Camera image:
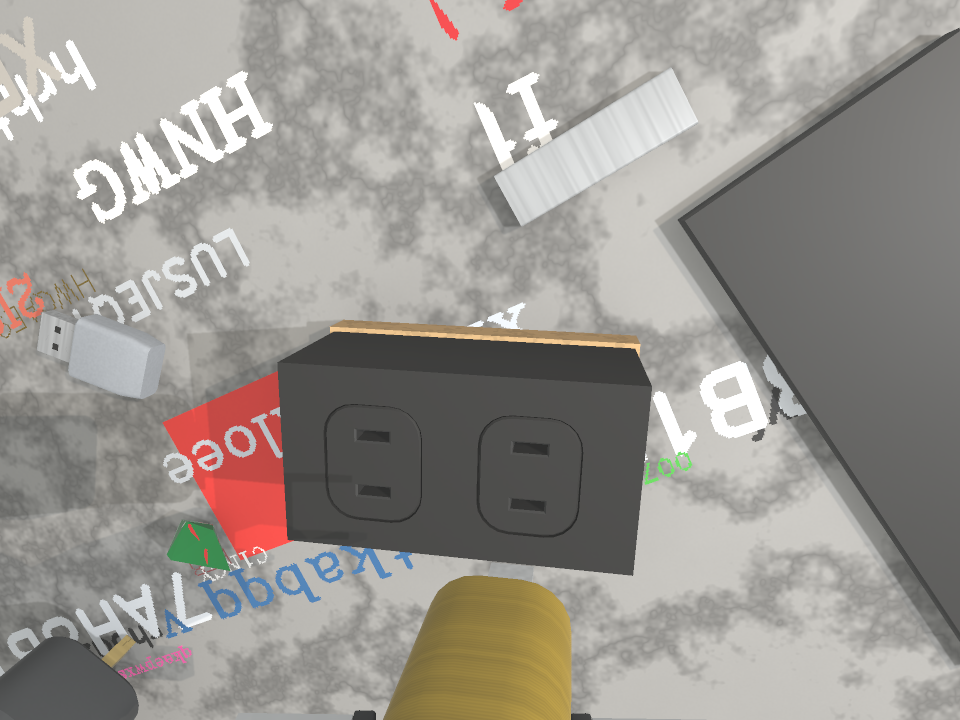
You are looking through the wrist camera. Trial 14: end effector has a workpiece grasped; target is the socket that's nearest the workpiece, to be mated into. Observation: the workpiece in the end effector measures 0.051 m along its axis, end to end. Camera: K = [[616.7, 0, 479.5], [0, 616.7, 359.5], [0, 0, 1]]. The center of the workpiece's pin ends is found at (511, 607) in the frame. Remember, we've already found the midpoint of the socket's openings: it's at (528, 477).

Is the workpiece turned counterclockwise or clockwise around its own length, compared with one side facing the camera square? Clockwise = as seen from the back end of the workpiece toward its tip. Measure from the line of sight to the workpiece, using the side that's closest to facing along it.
Counterclockwise

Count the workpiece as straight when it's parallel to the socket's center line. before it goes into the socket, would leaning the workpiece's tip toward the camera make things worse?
no

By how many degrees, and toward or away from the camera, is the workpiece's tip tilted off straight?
4.9 degrees, away from the camera.

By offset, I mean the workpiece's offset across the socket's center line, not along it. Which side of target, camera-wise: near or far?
Far.

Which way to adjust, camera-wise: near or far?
Near.

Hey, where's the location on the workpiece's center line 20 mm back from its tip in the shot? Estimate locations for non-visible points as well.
(494, 700)

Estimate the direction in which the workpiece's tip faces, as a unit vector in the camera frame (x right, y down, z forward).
[0.15, -0.16, 0.98]

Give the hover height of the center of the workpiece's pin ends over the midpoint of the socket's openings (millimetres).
37.2 mm

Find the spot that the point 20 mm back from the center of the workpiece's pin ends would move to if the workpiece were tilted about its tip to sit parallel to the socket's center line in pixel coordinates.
(495, 713)

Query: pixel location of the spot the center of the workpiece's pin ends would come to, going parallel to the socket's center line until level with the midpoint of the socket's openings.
(527, 494)

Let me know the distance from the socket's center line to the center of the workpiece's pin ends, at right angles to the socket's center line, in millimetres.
3.8 mm
